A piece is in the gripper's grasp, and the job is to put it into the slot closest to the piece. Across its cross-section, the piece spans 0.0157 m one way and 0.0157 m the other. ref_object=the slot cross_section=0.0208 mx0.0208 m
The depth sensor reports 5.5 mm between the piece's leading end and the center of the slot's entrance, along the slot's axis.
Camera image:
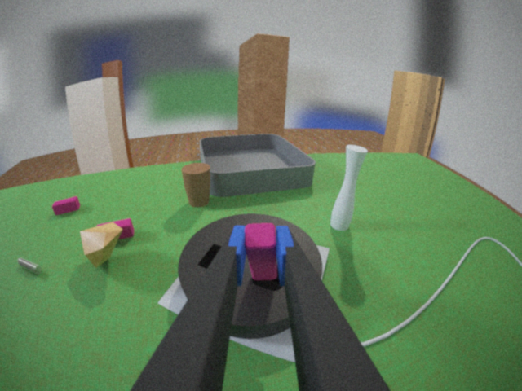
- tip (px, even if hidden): [264, 269]
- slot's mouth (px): [270, 275]
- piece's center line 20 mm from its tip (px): [262, 254]
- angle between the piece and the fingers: 56°
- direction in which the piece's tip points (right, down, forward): [0.07, 0.70, 0.71]
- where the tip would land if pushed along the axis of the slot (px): [264, 274]
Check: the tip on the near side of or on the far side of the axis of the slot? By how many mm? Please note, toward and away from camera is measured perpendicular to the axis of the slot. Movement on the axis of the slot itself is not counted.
1 mm to the far side
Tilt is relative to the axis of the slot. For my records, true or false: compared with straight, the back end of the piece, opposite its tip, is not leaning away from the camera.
True
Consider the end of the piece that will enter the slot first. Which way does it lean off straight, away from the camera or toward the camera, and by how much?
Away from the camera, 11°
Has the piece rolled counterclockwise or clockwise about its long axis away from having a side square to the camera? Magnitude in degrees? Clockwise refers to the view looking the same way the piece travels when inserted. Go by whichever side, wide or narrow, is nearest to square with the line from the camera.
6° clockwise
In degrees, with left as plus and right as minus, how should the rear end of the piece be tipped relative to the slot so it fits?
-4°
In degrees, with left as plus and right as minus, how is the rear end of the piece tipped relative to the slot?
+4°
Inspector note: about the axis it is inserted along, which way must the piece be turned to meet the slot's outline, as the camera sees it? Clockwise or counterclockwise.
clockwise
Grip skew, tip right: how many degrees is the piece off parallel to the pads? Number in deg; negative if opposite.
4
